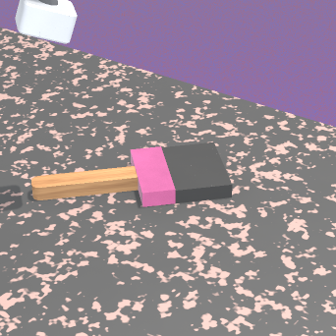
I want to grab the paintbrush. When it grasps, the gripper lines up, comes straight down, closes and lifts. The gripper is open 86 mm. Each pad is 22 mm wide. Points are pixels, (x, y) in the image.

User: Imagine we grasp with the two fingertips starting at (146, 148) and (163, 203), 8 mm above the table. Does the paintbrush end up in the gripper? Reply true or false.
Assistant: true
